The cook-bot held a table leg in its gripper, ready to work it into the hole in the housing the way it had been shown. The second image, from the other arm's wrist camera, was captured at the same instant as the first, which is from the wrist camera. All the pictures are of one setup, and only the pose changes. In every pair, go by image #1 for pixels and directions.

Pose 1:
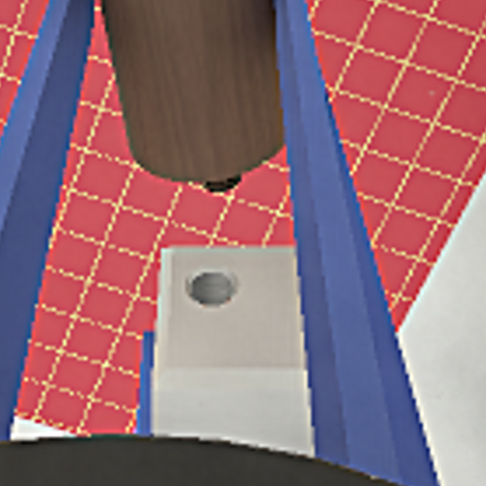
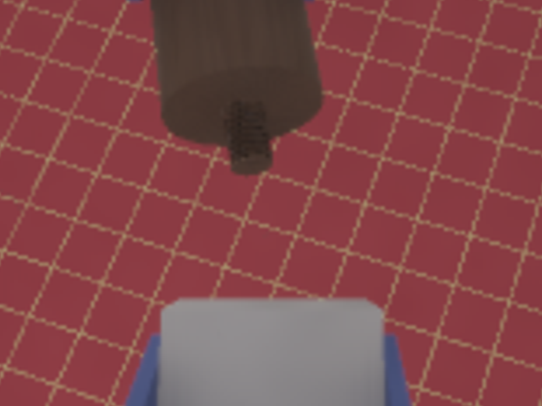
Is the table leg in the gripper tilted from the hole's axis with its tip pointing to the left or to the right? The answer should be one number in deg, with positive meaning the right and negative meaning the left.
9
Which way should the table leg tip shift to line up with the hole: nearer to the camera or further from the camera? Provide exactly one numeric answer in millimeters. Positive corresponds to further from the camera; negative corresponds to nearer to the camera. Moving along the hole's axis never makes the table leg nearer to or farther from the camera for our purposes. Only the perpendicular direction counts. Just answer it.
4
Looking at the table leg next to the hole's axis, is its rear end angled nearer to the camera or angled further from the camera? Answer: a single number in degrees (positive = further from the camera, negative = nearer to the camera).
0
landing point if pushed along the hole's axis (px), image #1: (220, 300)

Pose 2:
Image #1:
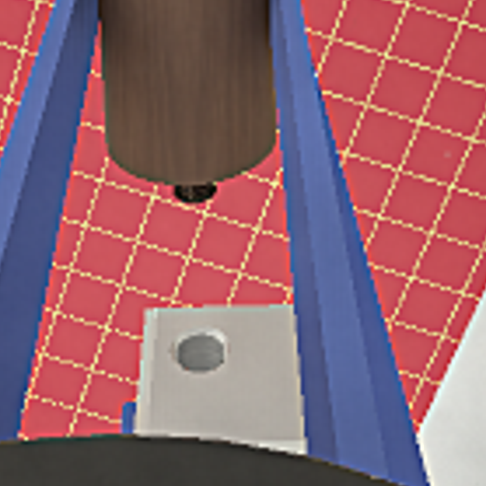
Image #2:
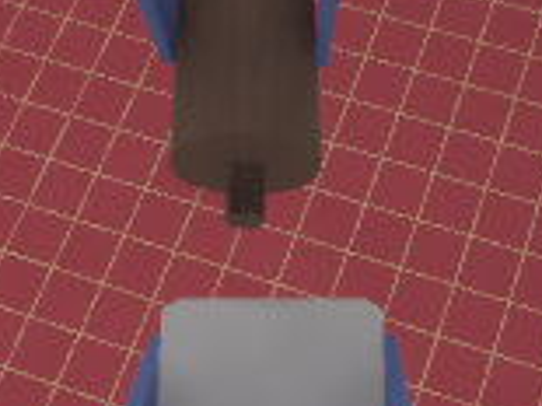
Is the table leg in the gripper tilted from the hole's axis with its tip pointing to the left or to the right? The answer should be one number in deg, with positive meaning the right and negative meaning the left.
0
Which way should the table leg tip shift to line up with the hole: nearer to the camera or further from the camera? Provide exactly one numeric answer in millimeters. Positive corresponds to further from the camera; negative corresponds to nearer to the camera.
-11
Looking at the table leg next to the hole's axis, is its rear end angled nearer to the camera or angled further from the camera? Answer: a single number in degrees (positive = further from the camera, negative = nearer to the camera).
0
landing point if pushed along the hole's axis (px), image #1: (199, 302)
